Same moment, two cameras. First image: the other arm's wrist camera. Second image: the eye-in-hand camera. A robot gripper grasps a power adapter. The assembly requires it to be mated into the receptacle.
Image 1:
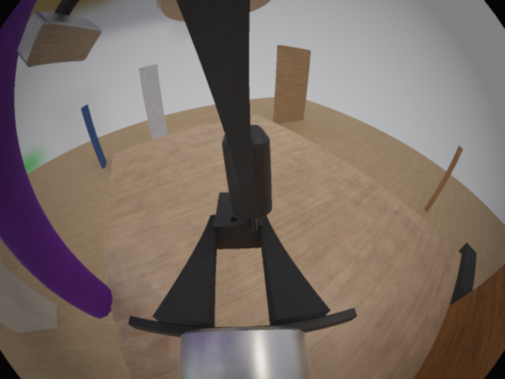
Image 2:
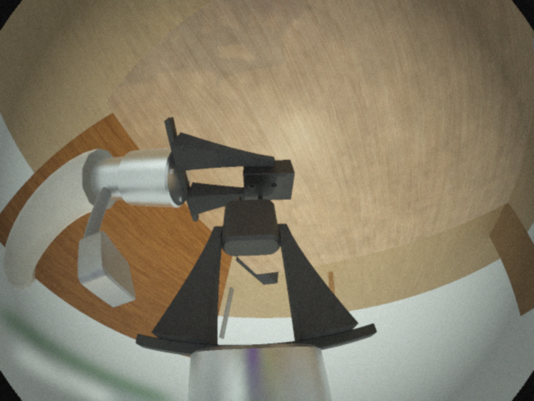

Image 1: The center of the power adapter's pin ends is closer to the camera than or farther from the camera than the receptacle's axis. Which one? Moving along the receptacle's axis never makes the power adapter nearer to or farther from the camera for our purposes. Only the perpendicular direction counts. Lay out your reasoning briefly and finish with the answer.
Image 1: leading end at [252, 220], receptacle at [234, 210]
Image 2: leading end at [249, 197], receptacle at [262, 185]
Let g be the gap along the axis, d the offset away from image 1's camera, and s the offset to the right in image 1
s ≈ 12.3 mm
In image 1 it looks -6.9 mm out along the axis: 0.82 g + 0.58 d - 0.03 s = -6.9
In image 2 it looks -13.0 mm across the axis (right is positive): 0.99 d - 0.1 s = -13.0
Solving: g = 0.4 mm, d = -11.9 mm
Answer: closer

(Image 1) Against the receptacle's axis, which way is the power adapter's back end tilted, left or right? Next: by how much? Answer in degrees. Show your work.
Leading end at [252, 220]
20 mm back along its center line: [250, 193]
If it were straight, that would be at [253, 193]
The difference has a component of 2.8 px left
At about 1.69 px/mm, that's 2.8 / 1.69 = 1.7 mm
Its back end leans asin(1.7 / 20) = 5° that way, so its leading end points right
Answer: left, 5 deg

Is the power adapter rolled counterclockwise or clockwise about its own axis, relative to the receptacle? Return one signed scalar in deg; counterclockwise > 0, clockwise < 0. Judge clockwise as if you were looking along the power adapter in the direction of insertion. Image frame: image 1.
0
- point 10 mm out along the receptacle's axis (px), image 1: [233, 198]
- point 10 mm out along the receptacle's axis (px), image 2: [263, 193]
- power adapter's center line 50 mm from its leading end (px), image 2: [250, 240]
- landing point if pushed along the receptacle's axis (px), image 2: [249, 196]
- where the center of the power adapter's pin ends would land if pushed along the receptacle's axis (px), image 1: [252, 220]

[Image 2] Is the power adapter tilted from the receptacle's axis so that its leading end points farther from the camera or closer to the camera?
farther

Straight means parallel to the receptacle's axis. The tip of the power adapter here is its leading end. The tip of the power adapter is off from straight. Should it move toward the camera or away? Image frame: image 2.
toward

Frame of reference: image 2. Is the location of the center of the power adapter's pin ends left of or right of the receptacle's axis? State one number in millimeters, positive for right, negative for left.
-12.3
